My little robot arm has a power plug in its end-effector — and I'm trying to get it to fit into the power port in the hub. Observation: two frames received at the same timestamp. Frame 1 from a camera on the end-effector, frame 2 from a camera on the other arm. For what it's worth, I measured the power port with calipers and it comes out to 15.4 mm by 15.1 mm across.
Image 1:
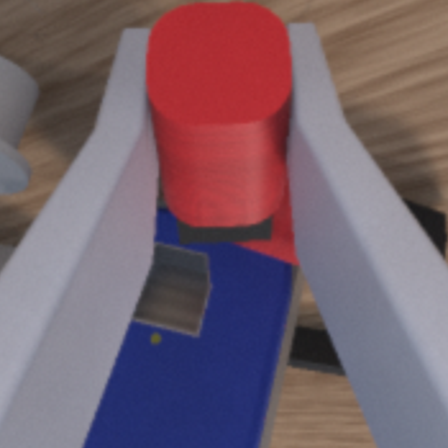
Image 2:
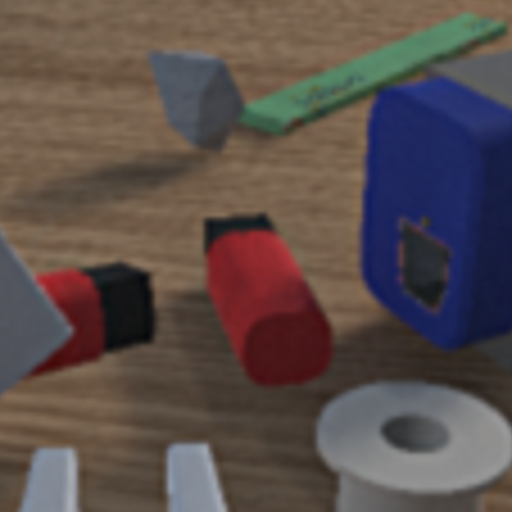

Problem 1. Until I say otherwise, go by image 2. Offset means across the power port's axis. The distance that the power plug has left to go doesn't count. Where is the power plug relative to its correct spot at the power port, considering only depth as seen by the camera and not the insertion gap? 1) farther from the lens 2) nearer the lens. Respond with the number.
1
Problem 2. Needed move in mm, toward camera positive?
12.2 mm
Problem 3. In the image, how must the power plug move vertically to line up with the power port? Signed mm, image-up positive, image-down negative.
-7.2 mm
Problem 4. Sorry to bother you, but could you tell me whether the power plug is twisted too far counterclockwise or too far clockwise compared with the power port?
Counterclockwise
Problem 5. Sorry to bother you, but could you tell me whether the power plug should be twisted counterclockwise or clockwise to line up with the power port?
Clockwise
